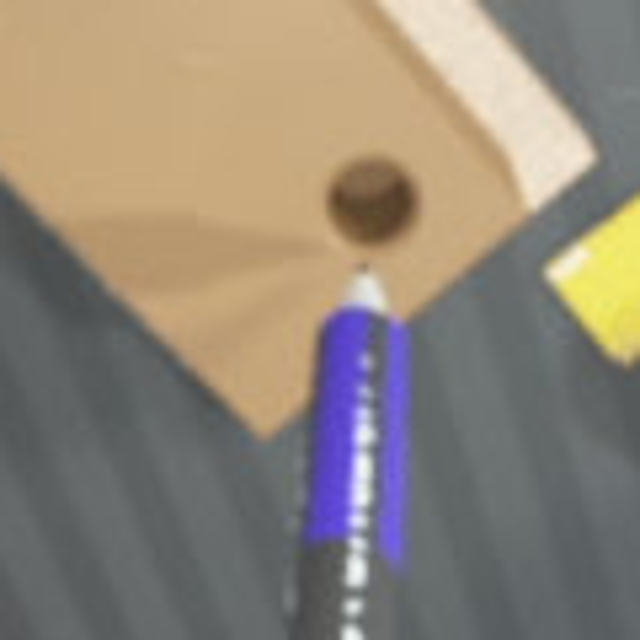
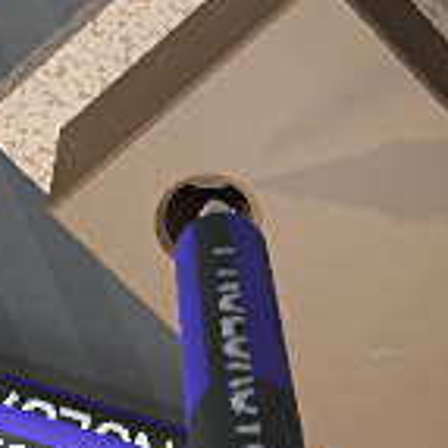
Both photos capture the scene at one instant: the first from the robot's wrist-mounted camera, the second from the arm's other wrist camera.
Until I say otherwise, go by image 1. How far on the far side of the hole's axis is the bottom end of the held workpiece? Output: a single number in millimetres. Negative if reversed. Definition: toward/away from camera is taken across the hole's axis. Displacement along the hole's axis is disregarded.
+5.8
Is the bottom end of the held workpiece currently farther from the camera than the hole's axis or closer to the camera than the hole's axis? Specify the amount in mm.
5.8 mm farther
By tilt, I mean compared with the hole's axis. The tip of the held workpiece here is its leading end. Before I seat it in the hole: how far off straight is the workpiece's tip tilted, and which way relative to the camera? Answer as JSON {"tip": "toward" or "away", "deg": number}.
{"tip": "toward", "deg": 7}
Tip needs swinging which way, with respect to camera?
Away from the camera.
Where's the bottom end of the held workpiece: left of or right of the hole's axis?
left
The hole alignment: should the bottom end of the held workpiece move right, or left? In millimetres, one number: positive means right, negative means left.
+1.5
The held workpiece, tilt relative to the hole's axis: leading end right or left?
right
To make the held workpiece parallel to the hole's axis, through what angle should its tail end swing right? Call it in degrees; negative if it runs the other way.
+4
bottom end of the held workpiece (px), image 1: (363, 266)
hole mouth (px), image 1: (369, 207)
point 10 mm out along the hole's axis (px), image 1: (371, 233)
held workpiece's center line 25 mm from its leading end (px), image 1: (356, 365)
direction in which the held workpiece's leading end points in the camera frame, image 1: [0.13, -0.67, 0.73]
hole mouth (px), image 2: (208, 223)
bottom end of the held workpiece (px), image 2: (213, 200)
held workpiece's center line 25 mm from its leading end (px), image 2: (223, 271)
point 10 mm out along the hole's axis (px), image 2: (207, 259)
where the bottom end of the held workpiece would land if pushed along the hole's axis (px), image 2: (214, 181)
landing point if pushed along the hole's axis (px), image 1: (361, 251)
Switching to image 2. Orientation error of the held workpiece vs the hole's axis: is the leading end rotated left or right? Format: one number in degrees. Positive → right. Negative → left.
-3
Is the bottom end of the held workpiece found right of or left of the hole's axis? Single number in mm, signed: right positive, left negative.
+0.6
